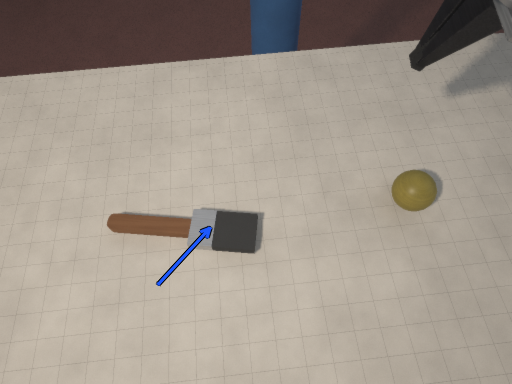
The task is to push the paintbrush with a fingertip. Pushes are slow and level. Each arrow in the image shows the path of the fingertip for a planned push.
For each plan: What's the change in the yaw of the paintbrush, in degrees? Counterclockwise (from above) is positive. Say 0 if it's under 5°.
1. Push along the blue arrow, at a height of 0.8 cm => 17
